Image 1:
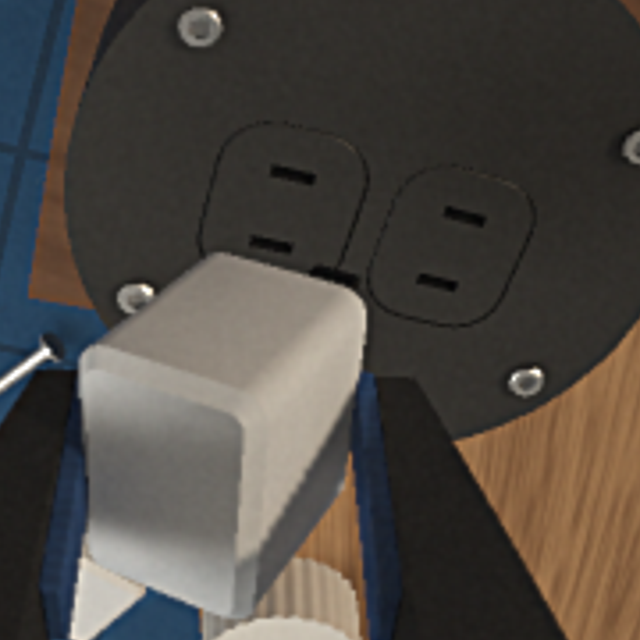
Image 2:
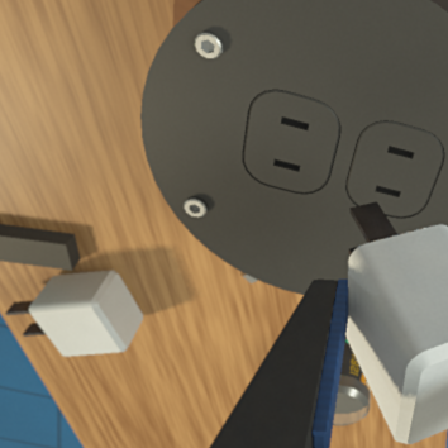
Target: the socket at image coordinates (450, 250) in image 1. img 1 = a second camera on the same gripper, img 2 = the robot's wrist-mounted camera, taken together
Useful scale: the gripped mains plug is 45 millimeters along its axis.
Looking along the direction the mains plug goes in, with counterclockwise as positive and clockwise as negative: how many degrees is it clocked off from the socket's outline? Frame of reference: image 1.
12°

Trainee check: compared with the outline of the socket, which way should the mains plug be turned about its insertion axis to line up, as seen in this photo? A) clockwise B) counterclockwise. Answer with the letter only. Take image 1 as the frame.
A

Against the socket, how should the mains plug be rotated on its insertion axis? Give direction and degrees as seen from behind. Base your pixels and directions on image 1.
Clockwise 12°

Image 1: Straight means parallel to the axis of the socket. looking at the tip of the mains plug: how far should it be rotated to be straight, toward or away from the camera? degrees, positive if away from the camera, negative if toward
-14°

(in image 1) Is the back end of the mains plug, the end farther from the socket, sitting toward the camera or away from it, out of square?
Toward the camera

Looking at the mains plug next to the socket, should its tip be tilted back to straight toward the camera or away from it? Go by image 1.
Its tip should be tilted back toward the camera.

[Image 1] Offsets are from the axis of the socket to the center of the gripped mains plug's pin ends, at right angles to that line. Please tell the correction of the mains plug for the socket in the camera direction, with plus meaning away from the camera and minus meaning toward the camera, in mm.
+10 mm

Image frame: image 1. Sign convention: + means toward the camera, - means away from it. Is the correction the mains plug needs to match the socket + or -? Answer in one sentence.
The correction is -.

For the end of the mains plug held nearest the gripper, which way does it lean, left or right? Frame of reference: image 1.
left

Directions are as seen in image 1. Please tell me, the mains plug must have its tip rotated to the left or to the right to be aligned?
To the left.

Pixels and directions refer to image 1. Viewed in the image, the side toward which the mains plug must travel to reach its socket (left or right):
Right
